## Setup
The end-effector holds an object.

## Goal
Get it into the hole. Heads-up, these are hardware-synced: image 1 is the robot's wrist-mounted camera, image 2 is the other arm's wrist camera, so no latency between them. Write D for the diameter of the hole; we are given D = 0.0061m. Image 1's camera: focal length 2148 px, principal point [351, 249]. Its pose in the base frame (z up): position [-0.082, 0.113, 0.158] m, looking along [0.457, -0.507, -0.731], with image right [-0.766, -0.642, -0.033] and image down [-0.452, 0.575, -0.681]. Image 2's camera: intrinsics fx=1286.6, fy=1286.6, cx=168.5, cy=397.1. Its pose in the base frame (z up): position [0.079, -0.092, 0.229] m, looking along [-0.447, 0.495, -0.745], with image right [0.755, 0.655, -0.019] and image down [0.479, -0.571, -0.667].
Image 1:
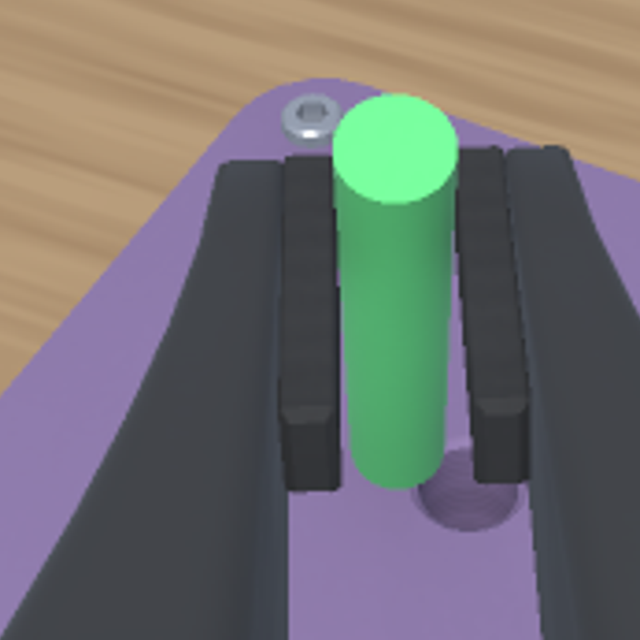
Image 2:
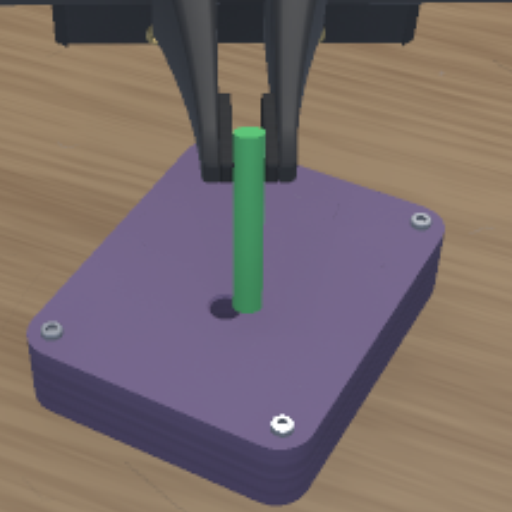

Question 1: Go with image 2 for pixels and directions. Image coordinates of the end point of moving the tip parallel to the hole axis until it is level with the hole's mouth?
[247, 312]
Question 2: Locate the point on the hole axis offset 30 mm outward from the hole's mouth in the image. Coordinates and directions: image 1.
[472, 122]
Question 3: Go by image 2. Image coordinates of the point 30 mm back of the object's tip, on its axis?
[249, 161]
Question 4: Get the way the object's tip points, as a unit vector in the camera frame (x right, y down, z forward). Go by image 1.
[0.02, 0.46, 0.89]
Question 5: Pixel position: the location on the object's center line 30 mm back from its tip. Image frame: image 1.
[395, 206]
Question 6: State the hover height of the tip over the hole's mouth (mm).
1.8 mm
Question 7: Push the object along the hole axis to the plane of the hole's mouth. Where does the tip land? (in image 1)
[398, 462]
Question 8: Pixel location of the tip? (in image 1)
[397, 444]
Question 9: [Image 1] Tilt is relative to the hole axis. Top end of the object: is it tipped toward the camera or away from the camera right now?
toward
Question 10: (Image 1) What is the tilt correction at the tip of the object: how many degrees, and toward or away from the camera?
15.5° toward the camera
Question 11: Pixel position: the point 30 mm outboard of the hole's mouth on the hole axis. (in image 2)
[227, 186]
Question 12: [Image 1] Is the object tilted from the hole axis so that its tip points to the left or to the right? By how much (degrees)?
Left, 0.9 degrees
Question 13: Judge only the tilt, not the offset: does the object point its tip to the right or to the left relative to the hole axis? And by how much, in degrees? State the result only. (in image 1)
Left, 0.9 degrees
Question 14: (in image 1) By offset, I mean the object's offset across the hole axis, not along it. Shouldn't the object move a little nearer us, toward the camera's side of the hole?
Yes
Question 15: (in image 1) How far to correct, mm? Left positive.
-4.3 mm
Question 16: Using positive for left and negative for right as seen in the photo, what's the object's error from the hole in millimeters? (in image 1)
+4.3 mm
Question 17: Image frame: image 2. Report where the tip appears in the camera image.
[247, 306]
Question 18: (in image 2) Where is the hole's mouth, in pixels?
[225, 306]
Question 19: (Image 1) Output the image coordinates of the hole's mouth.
[468, 482]
